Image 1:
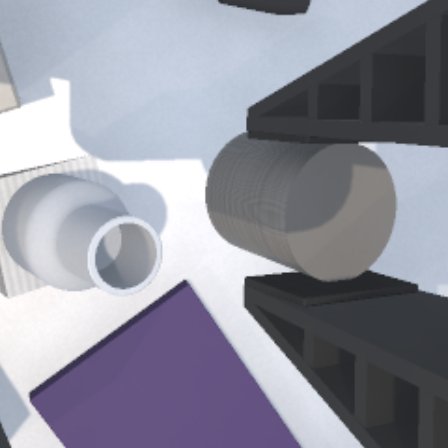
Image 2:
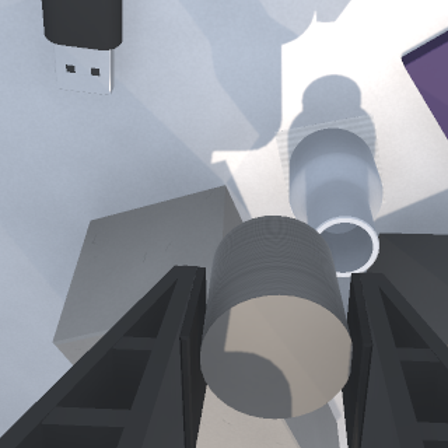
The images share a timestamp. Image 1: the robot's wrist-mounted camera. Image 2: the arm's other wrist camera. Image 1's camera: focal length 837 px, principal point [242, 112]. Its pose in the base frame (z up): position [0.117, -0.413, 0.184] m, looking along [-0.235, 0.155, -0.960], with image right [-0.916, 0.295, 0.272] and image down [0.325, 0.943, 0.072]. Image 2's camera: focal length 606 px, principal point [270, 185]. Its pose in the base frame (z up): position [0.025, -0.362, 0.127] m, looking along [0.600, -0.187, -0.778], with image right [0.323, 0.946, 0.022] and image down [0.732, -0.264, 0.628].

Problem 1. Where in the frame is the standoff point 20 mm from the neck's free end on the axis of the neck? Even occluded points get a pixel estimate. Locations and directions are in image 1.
[177, 277]
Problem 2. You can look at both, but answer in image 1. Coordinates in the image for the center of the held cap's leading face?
[257, 189]
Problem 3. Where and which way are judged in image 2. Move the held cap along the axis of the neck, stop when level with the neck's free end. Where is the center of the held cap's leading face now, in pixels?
[276, 197]
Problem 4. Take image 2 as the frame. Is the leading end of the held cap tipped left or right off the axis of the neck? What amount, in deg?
left, 3 deg
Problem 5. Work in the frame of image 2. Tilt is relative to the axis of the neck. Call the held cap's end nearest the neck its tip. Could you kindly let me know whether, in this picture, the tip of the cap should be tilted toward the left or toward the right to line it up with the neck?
The tip should be tilted toward the right.
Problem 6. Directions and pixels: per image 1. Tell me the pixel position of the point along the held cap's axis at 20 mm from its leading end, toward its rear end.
[338, 211]
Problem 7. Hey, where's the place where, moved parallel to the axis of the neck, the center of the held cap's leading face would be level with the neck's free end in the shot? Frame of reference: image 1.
[183, 175]
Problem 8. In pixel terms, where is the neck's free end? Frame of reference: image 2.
[344, 248]
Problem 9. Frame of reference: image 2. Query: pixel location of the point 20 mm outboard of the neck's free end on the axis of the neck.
[353, 309]
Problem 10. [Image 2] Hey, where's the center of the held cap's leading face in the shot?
[273, 269]
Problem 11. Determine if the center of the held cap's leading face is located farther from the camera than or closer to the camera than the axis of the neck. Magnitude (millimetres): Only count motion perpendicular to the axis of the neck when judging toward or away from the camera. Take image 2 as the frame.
closer, 12 mm
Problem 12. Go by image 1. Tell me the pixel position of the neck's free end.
[126, 255]
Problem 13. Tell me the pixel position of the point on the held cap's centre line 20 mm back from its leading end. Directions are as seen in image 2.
[276, 355]
